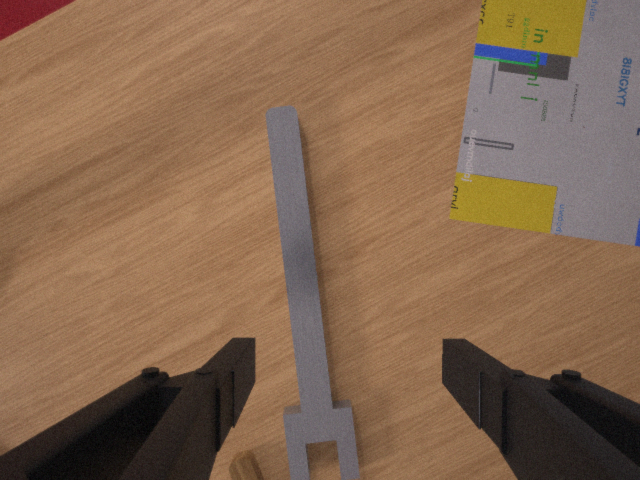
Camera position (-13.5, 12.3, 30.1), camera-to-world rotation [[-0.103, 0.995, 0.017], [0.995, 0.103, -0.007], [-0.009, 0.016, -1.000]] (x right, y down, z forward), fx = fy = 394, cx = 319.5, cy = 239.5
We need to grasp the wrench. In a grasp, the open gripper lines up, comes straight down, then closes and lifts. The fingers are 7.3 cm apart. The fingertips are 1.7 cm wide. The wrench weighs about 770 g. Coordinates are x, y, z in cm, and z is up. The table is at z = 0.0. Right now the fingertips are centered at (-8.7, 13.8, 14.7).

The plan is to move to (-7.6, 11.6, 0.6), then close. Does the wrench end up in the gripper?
Yes.

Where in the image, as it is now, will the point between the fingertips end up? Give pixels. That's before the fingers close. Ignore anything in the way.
(306, 311)

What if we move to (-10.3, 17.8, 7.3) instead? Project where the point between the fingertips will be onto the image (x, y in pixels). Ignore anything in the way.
(413, 299)

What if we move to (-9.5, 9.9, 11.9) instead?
(263, 314)
